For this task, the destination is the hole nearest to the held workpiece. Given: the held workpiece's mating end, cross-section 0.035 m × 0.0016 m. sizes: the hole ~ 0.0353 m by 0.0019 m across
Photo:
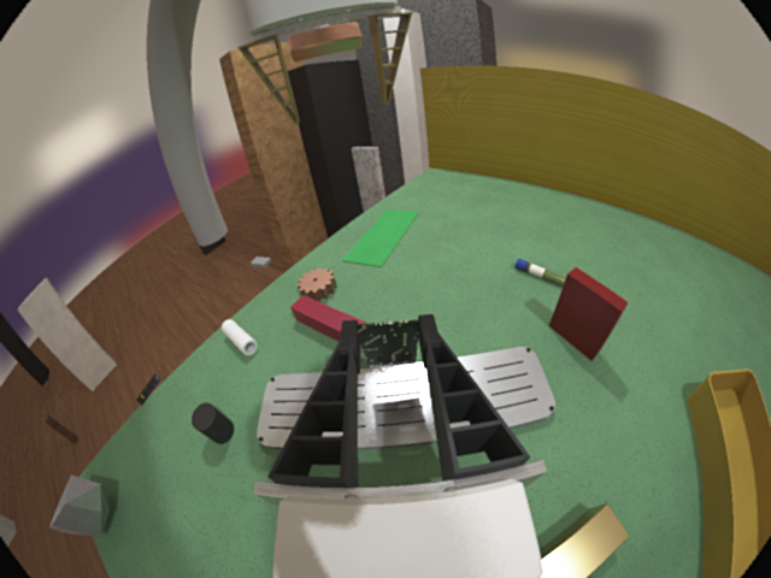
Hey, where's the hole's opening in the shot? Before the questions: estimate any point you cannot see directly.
[397, 381]
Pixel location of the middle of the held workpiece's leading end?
[391, 365]
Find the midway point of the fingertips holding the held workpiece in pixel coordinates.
[388, 328]
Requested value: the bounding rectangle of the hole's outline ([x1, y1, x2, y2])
[375, 377, 420, 384]
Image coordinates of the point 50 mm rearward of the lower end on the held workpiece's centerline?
[388, 330]
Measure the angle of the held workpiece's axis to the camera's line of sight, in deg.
24°
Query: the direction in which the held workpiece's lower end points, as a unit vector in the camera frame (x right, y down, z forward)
[0.05, 0.63, 0.78]
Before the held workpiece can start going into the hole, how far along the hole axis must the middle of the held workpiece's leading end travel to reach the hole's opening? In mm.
24.3 mm
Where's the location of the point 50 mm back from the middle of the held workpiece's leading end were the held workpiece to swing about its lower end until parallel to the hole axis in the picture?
[381, 319]
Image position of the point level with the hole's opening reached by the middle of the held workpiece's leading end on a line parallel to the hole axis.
[394, 381]
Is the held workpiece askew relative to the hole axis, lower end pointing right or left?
left
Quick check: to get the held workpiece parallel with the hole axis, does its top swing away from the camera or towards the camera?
away
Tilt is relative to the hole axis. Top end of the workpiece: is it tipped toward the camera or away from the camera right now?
toward
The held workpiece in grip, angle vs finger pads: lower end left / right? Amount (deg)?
0°
